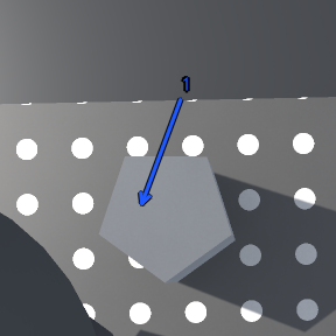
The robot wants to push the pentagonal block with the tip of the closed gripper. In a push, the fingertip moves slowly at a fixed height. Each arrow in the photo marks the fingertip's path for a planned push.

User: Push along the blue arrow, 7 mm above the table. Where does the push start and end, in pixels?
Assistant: From (180, 99) to (141, 203)

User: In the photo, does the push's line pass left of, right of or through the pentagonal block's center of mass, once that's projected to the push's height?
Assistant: Left of it

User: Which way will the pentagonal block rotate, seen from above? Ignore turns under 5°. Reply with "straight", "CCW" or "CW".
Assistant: CCW
